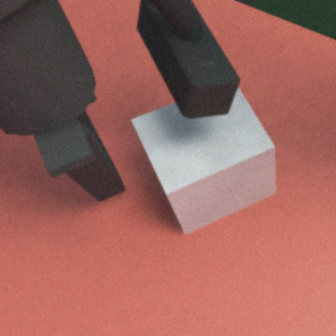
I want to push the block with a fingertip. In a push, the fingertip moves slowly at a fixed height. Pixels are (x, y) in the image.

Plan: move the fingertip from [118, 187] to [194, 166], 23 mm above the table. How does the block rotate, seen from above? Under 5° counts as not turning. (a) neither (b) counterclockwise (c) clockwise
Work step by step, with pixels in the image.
In the image, it goes mostly right.
The center of mass is at [208, 159].
The push's line passes through the center of mass.
Pushing right, through the center of mass, slides it with almost no turn.
Answer: a
